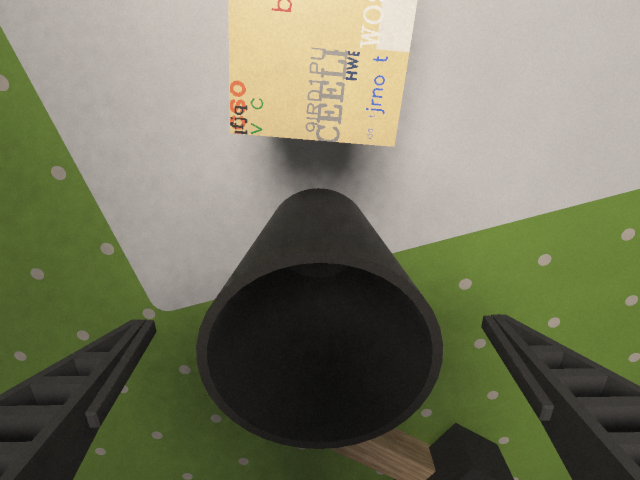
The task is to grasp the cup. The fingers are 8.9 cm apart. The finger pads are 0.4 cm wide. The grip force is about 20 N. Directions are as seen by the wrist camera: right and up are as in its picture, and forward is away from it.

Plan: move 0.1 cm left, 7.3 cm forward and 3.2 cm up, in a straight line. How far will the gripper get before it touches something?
All the way

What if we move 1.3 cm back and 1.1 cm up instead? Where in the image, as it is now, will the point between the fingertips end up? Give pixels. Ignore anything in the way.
(319, 288)

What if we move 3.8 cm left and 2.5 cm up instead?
(178, 231)

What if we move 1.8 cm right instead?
(384, 323)

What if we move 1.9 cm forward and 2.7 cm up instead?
(319, 226)

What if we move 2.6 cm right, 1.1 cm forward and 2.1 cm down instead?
(406, 385)

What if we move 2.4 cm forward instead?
(319, 308)
